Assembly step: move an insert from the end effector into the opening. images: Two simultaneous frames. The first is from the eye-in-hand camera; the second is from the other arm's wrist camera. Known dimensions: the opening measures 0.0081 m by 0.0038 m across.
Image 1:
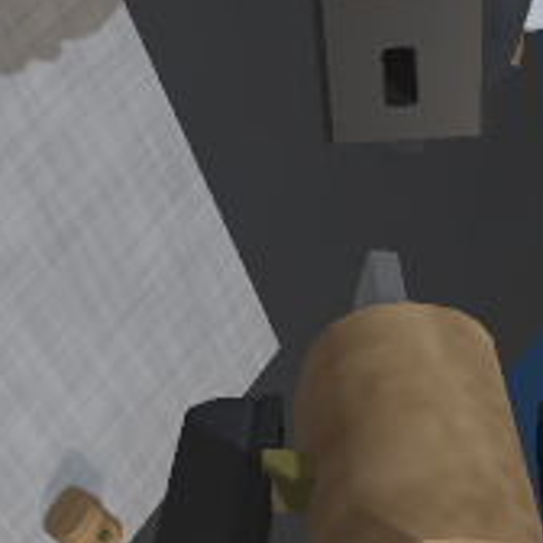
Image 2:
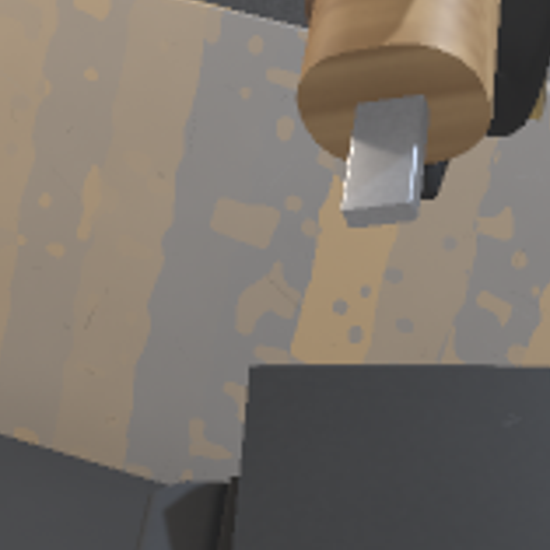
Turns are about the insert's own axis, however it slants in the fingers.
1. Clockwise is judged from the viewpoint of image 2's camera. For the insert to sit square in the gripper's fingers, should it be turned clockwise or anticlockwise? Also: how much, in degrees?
13° clockwise
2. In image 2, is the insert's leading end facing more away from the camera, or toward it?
Toward
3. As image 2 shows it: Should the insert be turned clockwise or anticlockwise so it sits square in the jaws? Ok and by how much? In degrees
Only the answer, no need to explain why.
13° clockwise
